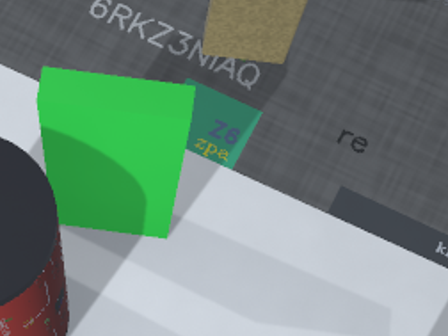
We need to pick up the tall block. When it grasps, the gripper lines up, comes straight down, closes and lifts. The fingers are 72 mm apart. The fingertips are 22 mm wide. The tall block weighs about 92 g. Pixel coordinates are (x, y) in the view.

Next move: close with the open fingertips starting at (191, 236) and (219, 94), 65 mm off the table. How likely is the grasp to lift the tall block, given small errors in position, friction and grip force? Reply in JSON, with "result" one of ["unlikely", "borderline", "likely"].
{"result": "borderline"}
